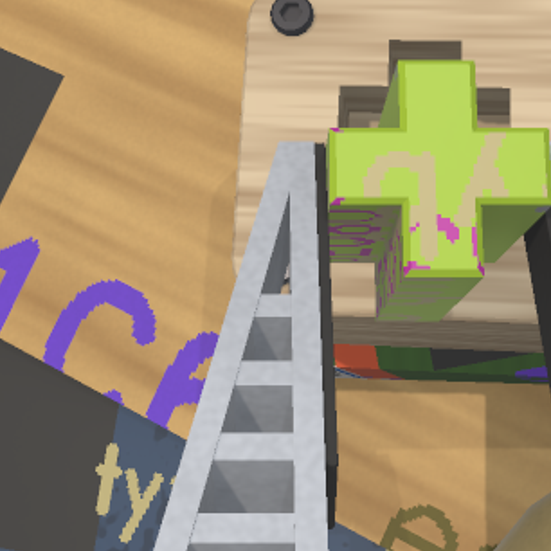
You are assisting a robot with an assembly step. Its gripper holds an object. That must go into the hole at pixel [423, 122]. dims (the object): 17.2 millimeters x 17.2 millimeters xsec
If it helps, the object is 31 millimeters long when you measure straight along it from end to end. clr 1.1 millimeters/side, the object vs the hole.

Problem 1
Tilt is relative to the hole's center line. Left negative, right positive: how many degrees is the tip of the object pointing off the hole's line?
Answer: -8°
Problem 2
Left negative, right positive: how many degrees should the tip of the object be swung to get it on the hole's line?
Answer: 8°
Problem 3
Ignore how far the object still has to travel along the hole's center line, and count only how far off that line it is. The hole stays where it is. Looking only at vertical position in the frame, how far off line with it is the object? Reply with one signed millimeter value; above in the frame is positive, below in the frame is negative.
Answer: -16.0 mm
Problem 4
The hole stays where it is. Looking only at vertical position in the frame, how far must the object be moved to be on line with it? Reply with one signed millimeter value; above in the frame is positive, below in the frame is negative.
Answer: +16.0 mm
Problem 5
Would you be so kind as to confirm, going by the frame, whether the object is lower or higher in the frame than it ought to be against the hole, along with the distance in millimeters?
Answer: Lower, 16.0 mm
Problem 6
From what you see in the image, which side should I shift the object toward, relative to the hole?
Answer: The right
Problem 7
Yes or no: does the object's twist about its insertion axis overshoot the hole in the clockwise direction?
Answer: No
